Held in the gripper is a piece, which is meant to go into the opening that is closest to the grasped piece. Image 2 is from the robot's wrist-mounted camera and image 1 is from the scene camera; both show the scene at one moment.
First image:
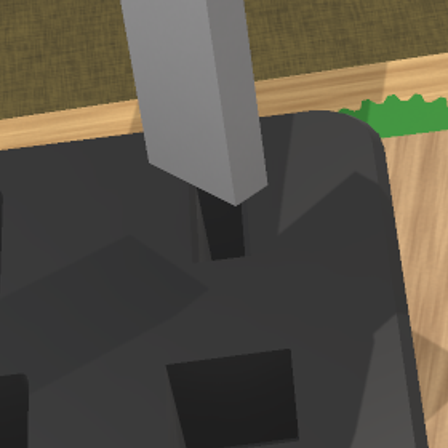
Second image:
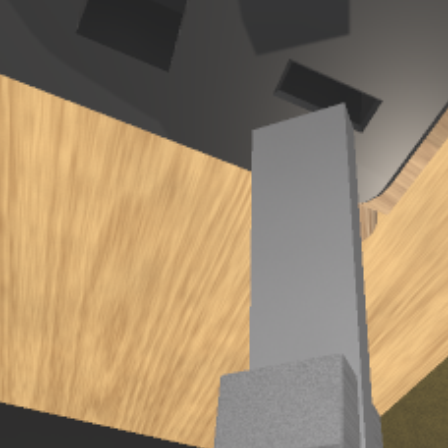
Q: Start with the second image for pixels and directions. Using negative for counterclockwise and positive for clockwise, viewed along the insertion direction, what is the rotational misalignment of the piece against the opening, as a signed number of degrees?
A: -42.9°

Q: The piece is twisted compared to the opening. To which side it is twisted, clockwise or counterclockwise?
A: Counterclockwise

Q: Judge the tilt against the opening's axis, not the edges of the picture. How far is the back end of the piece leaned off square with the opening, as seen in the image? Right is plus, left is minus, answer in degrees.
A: 5.4°

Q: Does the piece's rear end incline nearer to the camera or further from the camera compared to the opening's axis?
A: Further

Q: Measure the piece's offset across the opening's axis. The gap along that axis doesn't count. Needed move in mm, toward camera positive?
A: -1.7 mm
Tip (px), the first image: [208, 176]
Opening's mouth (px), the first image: [218, 214]
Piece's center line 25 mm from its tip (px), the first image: [186, 34]
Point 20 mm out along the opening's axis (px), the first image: [198, 116]
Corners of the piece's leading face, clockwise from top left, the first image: [154, 165], [181, 148], [263, 188], [236, 206]
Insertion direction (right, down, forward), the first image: [0.06, 0.65, 0.76]
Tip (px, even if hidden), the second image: [303, 127]
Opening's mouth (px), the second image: [327, 97]
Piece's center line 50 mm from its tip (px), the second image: [308, 344]
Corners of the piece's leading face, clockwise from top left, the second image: [255, 129], [342, 103], [350, 126], [266, 150]
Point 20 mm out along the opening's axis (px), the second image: [322, 164]
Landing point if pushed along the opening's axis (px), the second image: [306, 88]
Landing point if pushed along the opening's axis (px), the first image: [220, 234]
